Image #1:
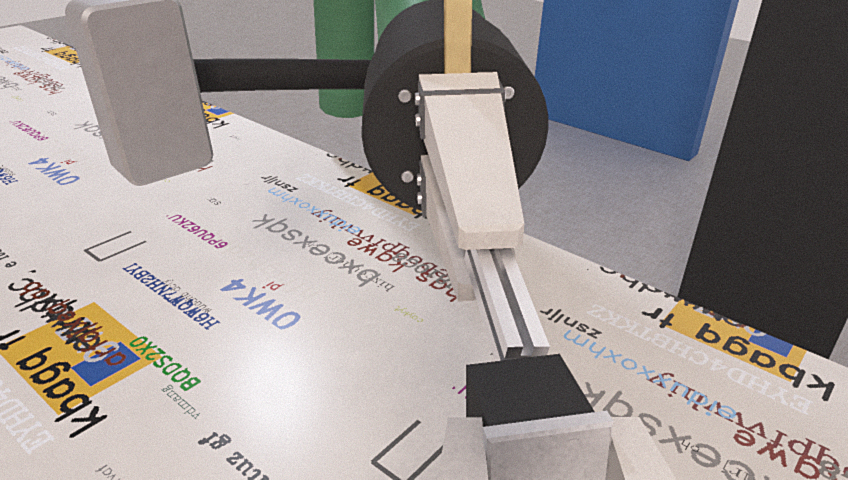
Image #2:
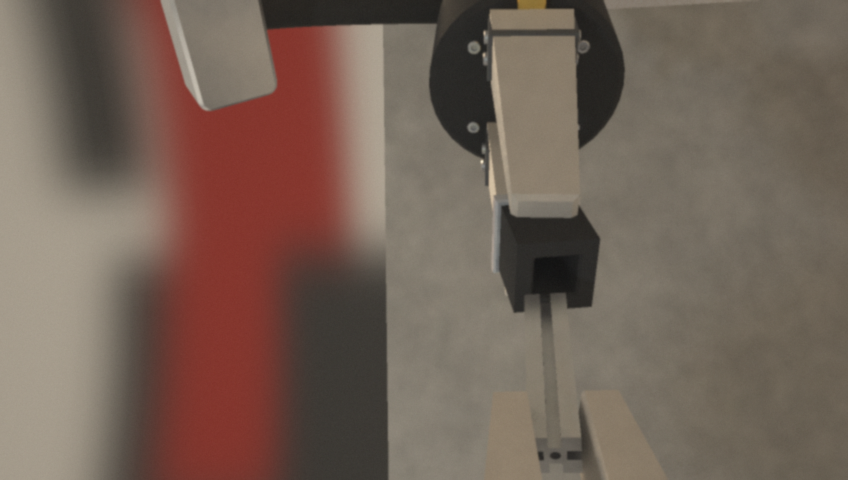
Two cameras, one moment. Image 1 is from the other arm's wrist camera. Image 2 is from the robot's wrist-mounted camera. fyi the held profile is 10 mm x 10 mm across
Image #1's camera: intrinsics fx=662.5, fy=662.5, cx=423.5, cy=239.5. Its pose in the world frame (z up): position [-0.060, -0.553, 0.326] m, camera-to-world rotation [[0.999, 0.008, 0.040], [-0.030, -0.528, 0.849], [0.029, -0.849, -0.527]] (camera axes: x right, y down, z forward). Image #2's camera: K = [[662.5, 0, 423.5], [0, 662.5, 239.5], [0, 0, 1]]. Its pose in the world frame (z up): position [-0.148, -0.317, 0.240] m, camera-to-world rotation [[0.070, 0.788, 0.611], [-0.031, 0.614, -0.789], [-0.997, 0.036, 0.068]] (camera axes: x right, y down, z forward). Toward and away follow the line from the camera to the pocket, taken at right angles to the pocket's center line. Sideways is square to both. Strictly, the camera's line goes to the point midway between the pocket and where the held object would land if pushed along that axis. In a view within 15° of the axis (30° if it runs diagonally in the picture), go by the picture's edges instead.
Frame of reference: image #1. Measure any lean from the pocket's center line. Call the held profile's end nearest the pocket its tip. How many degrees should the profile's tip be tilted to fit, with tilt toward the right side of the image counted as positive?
5.9°
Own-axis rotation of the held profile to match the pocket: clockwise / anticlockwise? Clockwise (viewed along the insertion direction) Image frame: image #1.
clockwise
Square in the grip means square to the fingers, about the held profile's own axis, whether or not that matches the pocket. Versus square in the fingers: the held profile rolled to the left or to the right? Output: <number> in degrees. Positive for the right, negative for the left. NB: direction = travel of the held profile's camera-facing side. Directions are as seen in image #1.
7.3
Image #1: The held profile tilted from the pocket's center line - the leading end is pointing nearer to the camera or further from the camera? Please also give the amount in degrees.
10.4° further
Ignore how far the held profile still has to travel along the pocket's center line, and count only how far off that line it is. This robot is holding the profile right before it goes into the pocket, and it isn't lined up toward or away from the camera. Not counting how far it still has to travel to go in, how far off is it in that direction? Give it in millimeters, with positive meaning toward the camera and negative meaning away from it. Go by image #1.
+1.9 mm
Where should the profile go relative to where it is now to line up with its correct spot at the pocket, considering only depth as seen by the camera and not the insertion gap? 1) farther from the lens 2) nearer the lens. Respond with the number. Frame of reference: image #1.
1
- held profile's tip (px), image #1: (524, 362)
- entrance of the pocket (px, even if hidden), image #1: (512, 398)
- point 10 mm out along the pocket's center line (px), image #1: (500, 371)
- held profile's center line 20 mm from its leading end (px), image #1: (504, 304)
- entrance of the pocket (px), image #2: (555, 276)
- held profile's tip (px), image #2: (545, 309)
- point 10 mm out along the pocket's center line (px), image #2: (566, 299)
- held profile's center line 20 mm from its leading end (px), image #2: (549, 364)
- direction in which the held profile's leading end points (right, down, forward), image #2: [0.12, -0.53, 0.84]
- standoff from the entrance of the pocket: 7.1 mm
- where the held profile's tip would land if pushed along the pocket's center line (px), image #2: (539, 293)
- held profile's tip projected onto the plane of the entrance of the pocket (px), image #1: (533, 380)
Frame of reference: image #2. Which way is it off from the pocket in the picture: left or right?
Left
